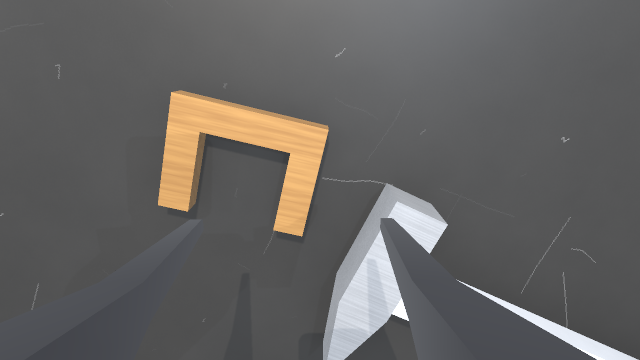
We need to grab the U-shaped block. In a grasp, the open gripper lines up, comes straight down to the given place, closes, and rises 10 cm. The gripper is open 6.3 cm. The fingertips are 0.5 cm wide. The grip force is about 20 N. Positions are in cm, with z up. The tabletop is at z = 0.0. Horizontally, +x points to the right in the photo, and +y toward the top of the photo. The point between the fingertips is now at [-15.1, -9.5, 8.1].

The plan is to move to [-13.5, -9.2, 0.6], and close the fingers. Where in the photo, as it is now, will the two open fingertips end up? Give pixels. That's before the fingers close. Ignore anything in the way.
[273, 163] and [388, 163]

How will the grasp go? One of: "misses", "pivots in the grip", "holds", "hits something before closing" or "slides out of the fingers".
holds

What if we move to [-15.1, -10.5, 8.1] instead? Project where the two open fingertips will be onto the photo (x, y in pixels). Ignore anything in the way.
[206, 249] and [379, 248]

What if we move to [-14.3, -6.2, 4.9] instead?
[238, 118] and [390, 117]
